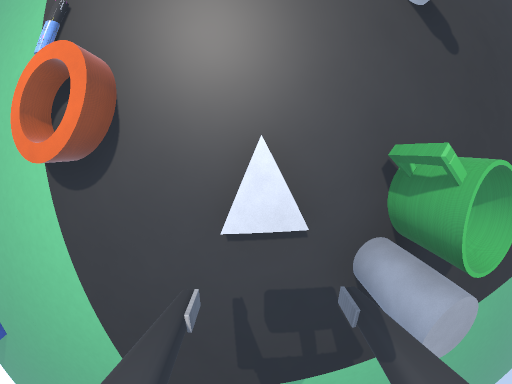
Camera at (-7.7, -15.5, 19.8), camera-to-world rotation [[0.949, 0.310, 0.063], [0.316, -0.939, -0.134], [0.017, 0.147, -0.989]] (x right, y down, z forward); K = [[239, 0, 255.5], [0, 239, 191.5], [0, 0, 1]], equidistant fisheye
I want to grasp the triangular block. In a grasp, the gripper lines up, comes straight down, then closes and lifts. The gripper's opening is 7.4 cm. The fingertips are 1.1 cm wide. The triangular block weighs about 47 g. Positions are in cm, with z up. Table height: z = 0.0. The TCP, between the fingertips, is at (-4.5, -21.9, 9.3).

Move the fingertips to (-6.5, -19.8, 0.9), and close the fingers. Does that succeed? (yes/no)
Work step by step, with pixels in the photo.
Open fingertips: (203, 211) and (293, 212)
Their height above the table: 0.9 cm
Way in: a finger hits the triangular block at (298, 209).
Answer: no

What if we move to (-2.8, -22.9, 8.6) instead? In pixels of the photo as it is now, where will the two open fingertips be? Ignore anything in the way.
(227, 312) and (352, 305)

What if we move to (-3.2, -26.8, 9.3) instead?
(204, 359) and (321, 356)

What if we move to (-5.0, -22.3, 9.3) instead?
(189, 299) and (328, 298)

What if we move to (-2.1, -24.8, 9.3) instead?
(229, 344) and (350, 337)

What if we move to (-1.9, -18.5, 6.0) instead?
(265, 233) and (374, 230)

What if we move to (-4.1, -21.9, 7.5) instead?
(211, 283) and (334, 280)

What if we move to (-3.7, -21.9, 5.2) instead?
(223, 268) and (330, 266)

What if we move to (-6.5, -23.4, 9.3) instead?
(159, 304) and (294, 309)
